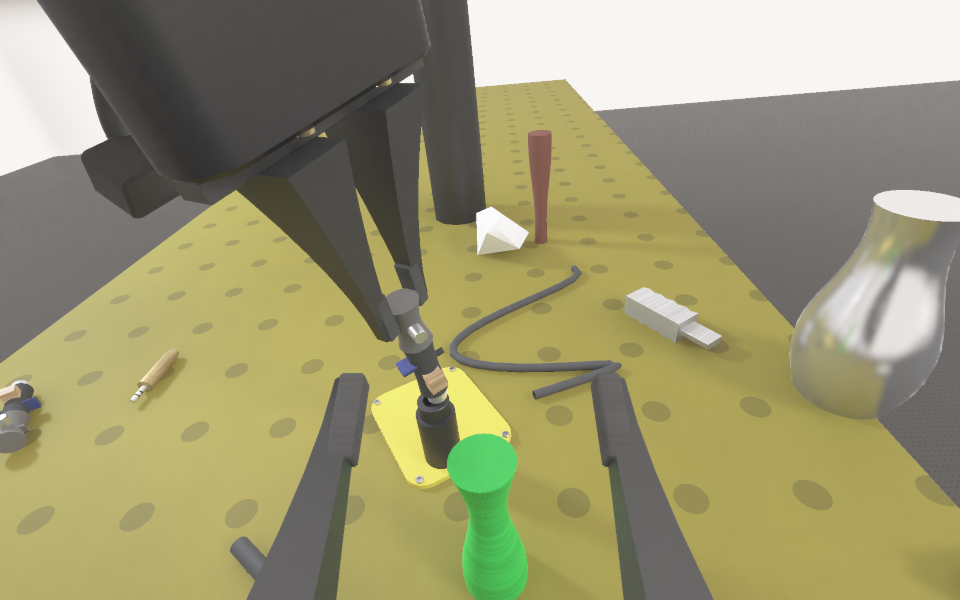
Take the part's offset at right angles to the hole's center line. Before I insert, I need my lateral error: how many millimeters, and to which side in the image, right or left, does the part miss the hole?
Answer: 2.7 mm, right
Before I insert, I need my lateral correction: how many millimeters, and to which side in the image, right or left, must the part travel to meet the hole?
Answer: 2.7 mm, left
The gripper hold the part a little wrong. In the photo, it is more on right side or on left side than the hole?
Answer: Right side
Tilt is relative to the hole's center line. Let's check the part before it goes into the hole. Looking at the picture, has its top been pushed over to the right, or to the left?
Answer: Left
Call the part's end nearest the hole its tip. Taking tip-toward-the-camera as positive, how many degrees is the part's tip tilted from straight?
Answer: -8 degrees
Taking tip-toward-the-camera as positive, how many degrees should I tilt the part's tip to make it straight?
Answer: 8 degrees
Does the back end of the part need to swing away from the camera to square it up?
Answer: Yes
